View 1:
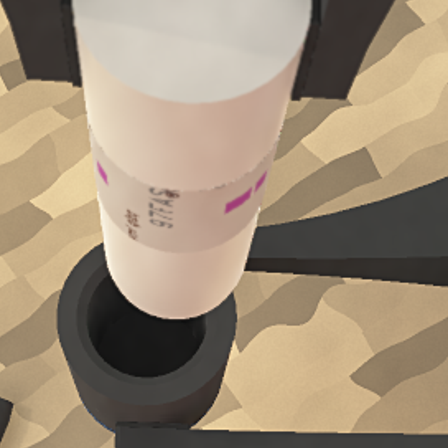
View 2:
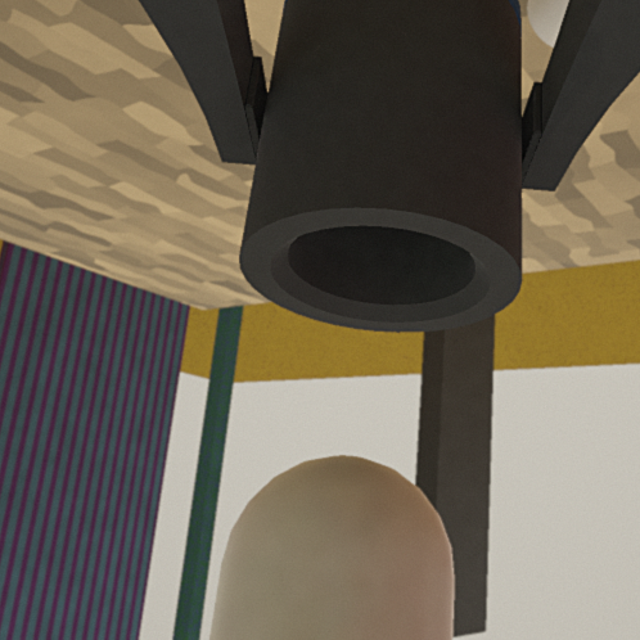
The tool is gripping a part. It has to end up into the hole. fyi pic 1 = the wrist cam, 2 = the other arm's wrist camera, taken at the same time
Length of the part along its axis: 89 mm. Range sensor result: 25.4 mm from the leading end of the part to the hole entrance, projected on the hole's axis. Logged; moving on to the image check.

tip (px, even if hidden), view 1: (175, 269)
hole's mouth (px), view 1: (147, 315)
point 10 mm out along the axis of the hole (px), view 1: (146, 301)
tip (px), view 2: (349, 460)
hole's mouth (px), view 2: (380, 280)
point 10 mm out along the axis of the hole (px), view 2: (374, 350)
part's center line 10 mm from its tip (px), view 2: (340, 553)
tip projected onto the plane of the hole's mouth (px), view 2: (368, 261)
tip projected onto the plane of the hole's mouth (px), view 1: (173, 308)
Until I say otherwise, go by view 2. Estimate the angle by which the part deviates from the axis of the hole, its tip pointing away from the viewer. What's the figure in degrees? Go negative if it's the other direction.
0
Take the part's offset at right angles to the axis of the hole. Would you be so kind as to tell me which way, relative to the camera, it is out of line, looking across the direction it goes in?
Toward the camera
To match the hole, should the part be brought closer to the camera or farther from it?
Farther
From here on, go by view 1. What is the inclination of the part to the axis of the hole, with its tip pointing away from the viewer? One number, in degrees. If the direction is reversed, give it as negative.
0
